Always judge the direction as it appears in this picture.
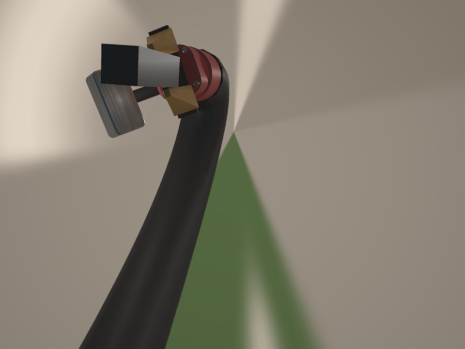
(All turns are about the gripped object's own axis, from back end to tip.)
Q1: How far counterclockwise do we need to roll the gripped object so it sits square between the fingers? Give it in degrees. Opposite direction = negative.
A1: 23

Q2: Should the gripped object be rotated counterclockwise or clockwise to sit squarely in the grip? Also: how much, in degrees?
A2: 23 degrees counterclockwise
